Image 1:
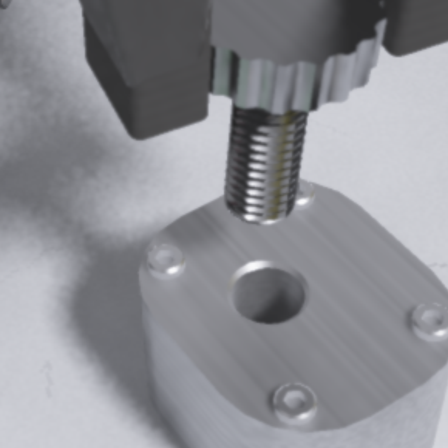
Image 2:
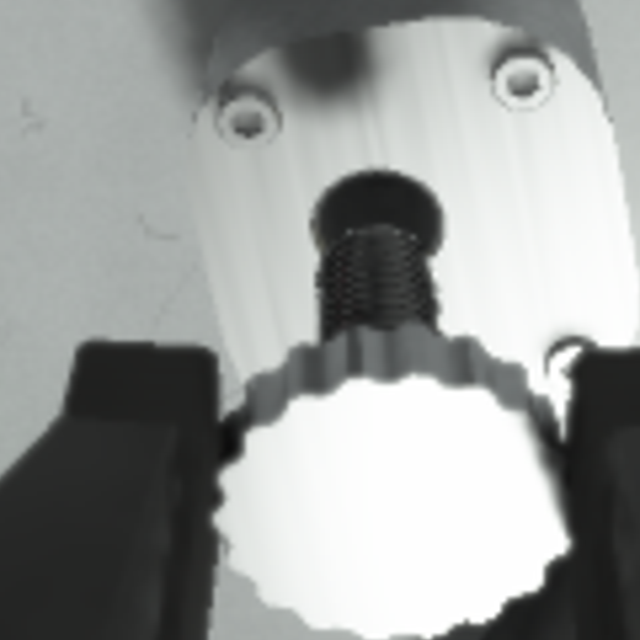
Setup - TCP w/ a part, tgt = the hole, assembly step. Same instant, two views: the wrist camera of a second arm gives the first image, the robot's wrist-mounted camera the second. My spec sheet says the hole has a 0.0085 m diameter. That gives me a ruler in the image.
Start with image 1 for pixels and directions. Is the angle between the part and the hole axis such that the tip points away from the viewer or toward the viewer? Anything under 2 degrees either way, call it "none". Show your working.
If it were straight, the part would be seen about 44° from end-on
It's seen about 44° from end-on
Its tail end leans 44 - 44 = 0°
Answer: none

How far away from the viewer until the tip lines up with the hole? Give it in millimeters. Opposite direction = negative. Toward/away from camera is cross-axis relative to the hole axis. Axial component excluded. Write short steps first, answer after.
Image 1: tip at (259, 200), hole at (268, 292)
Image 2: tip at (375, 273), hole at (378, 226)
Let g be the gap along the axis, d the offset away from image 1's camera, and s the offset to the right in image 1
s ≈ -1.4 mm
In image 1 it looks 9.9 mm out along the axis: 0.64 g + 0.77 d + 0.01 s = 9.9
In image 2 it looks 3.2 mm out along the axis: 0.47 g - 0.79 d + 0.4 s = 3.2
Solving: g = 12.4 mm, d = 2.6 mm
Answer: -2.6

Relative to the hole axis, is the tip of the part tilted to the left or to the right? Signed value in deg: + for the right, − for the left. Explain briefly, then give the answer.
Tip at (259, 200)
20 mm back along its center line: (276, 57)
If it were straight, that would be at (263, 56)
The difference has a component of 12.5 px to the right
At about 10.4 px/mm, that's 12.5 / 10.4 = 1.2 mm
Its tail end leans asin(1.2 / 20) = 3° that way, so its tip points to the left
Answer: -3
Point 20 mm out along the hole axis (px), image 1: (273, 167)
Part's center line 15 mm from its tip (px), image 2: (385, 398)
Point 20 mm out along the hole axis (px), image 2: (374, 368)
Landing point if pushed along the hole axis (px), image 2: (378, 191)
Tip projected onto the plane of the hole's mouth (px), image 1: (256, 274)
